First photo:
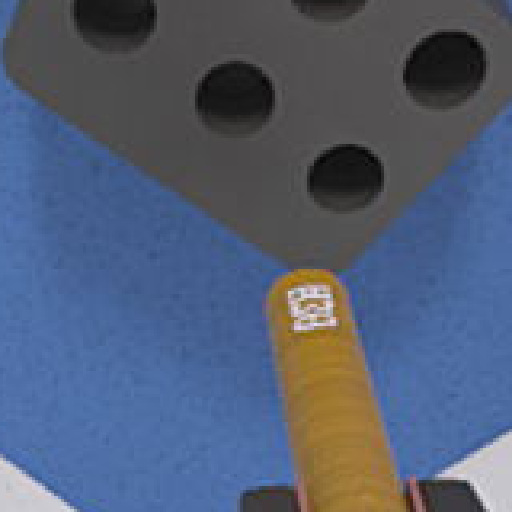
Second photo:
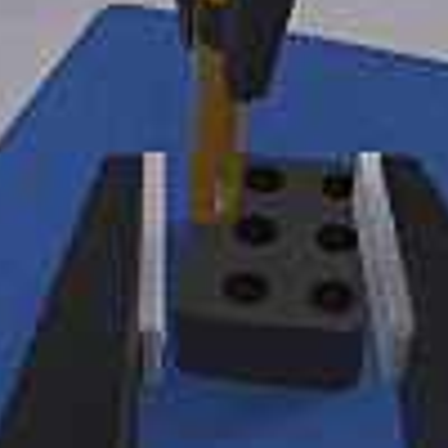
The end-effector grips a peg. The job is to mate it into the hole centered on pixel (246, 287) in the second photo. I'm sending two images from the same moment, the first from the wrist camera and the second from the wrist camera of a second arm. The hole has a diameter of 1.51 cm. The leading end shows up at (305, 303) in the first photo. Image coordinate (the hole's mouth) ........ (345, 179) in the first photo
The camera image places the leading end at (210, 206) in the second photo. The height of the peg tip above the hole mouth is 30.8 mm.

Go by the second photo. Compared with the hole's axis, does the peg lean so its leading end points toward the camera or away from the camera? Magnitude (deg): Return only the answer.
4° away
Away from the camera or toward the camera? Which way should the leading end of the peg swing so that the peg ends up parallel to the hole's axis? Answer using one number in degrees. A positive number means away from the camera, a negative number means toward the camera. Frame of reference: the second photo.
-4
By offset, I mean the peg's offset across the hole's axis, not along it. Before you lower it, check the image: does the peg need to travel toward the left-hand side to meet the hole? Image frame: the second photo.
No
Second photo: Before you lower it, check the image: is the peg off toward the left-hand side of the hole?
Yes
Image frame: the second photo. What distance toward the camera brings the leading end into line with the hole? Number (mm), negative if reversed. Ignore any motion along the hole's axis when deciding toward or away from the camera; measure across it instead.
3.2
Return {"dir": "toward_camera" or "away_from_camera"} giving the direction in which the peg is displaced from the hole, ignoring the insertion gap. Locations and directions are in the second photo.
{"dir": "away_from_camera"}
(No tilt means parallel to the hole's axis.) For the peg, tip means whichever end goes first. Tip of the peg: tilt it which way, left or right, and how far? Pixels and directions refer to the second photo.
3° to the right
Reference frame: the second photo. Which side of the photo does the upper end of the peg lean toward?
The right.
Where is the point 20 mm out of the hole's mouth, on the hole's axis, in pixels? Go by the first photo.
(353, 232)
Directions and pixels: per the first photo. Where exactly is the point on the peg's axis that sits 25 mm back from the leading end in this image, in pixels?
(325, 388)
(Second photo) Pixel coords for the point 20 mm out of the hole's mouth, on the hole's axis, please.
(248, 241)
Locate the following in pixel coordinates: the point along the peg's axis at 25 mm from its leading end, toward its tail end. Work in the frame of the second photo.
(215, 144)
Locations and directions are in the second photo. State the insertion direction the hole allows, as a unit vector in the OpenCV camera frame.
[0.01, 0.74, 0.67]
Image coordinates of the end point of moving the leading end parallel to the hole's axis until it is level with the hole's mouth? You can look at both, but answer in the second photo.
(210, 279)
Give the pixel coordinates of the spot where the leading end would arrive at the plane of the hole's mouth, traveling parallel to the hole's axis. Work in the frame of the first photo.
(298, 217)
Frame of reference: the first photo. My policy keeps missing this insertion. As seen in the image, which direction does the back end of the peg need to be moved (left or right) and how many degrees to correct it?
Left, 5 degrees
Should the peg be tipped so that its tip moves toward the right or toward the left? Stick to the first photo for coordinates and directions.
Its tip should move toward the right.
